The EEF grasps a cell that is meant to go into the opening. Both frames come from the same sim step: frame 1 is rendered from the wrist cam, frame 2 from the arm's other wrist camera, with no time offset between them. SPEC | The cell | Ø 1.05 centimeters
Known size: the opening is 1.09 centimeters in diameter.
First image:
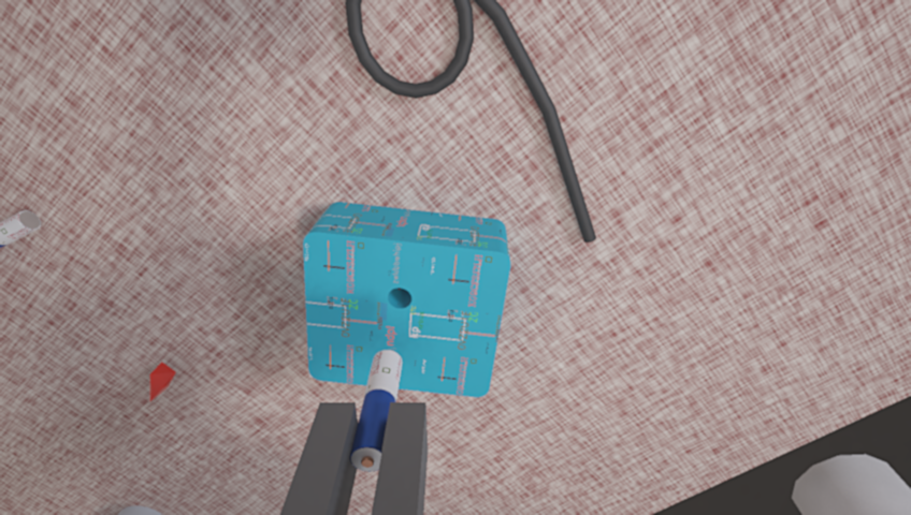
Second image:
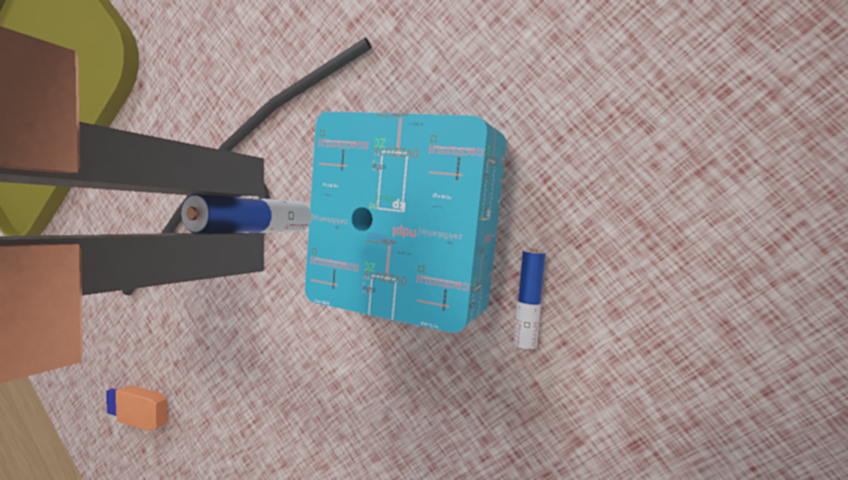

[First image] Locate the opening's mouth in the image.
(399, 298)
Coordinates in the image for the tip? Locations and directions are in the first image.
(387, 361)
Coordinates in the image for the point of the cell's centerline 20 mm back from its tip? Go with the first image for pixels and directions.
(380, 399)
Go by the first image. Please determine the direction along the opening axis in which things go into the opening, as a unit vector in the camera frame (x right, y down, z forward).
[0.04, -0.44, 0.90]
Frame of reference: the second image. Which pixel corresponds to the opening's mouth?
(361, 219)
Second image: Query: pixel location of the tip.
(299, 216)
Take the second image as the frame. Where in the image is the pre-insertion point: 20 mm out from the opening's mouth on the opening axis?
(336, 220)
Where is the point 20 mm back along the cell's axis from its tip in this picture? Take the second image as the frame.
(259, 215)
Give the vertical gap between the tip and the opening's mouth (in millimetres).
43.9
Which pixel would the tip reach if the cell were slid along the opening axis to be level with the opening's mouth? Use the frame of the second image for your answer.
(362, 214)
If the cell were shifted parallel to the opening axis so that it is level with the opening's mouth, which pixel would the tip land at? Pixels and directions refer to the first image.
(403, 298)
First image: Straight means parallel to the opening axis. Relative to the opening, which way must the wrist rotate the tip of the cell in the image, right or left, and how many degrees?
Right, 2 degrees
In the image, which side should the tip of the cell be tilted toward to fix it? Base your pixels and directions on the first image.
Right
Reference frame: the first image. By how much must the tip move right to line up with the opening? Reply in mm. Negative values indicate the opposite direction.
-1.8
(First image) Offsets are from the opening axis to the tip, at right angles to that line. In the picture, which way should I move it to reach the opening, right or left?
left
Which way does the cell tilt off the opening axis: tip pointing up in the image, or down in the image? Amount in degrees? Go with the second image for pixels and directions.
2° down
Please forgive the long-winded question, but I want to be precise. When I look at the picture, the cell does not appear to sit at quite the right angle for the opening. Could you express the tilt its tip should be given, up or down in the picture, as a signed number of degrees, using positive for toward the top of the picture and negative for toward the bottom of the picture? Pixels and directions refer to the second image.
+2°
